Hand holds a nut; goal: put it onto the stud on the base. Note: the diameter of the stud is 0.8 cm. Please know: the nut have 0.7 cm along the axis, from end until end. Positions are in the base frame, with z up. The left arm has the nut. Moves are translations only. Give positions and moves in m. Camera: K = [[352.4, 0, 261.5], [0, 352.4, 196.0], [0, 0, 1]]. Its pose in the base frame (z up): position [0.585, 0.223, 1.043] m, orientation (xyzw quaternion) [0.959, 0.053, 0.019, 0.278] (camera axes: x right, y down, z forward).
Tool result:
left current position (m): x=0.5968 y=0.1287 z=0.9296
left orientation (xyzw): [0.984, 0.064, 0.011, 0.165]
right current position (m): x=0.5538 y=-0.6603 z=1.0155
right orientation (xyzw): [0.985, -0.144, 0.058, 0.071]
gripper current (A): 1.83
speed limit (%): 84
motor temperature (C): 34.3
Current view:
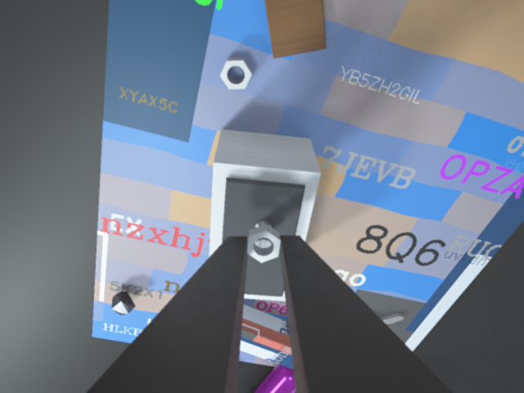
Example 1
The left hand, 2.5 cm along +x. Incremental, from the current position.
x=0.0250 y=0.0000 z=0.0000

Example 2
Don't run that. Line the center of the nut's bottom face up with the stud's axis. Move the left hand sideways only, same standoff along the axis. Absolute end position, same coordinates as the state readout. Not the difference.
x=0.5975 y=0.1219 z=0.9296

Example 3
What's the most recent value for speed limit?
84%
